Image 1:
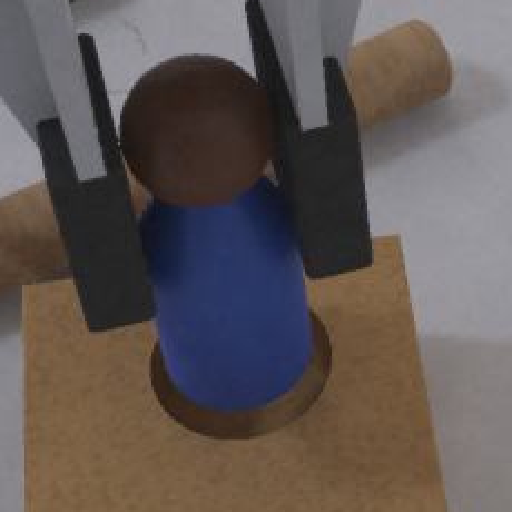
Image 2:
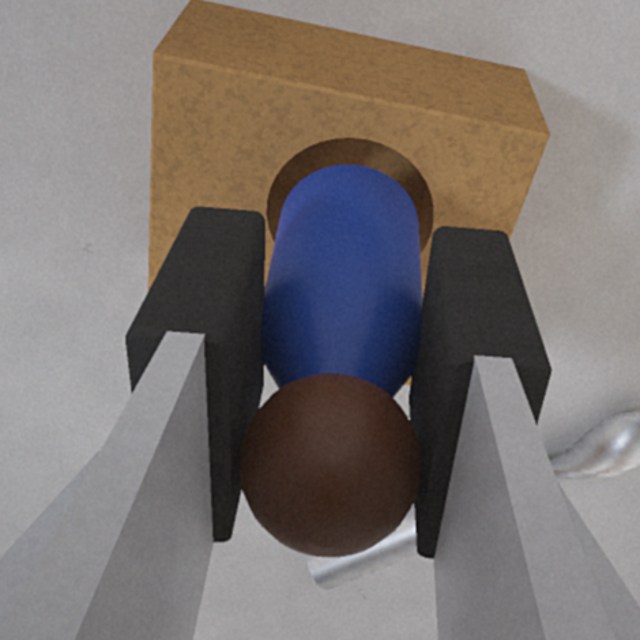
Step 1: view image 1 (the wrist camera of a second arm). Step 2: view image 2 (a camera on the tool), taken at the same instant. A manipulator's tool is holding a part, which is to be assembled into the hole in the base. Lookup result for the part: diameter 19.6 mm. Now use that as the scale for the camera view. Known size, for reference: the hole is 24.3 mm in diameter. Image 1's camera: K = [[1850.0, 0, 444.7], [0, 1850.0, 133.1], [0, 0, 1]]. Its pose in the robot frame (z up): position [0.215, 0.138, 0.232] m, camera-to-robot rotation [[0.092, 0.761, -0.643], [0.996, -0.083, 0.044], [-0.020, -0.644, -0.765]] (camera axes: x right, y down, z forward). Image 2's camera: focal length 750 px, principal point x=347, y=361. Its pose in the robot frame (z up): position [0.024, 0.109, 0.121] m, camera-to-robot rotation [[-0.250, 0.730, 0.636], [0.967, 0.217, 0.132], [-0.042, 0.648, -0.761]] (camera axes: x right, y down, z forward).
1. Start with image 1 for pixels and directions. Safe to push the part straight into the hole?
Yes. It's lined up and straight, so guide it straight in.
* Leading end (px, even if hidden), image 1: x=238, y=349
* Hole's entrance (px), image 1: x=241, y=360
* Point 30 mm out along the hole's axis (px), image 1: x=215, y=223
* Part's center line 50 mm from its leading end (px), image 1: x=191, y=100
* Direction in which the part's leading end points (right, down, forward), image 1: [0.02, 0.64, 0.76]
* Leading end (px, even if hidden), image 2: x=349, y=227
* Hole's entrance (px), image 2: x=349, y=217
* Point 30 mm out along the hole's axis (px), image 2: x=339, y=349
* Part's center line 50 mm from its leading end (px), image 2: x=327, y=507
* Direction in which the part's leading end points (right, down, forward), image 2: [0.04, -0.65, 0.76]
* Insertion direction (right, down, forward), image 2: [0.04, -0.65, 0.76]
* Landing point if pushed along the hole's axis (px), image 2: x=349, y=217
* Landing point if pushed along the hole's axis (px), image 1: x=241, y=360
